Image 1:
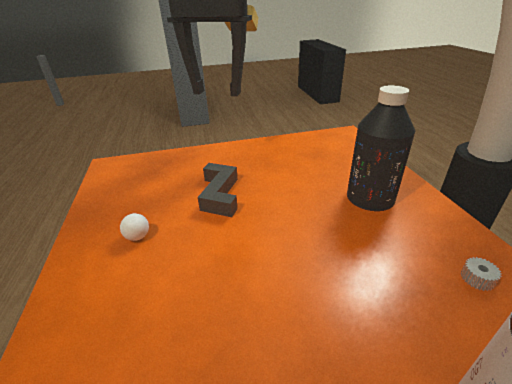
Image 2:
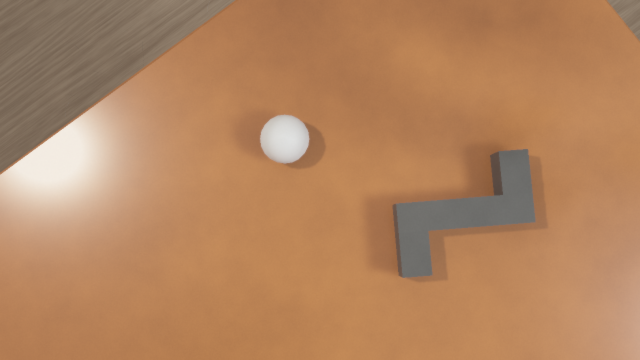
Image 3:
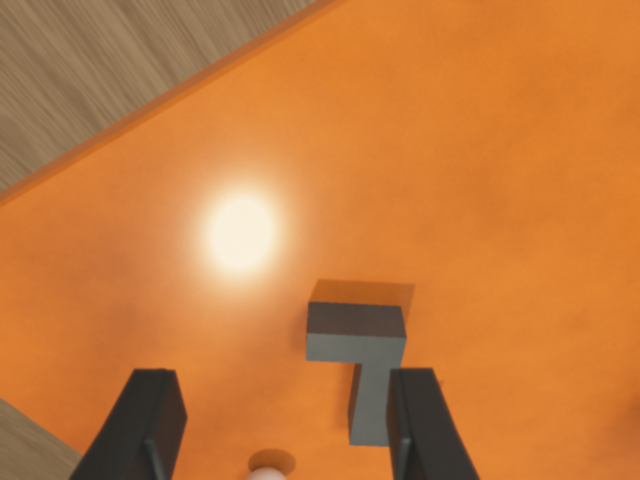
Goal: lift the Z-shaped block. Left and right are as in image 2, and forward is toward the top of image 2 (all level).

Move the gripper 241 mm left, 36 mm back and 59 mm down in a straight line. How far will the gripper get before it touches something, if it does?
All the way
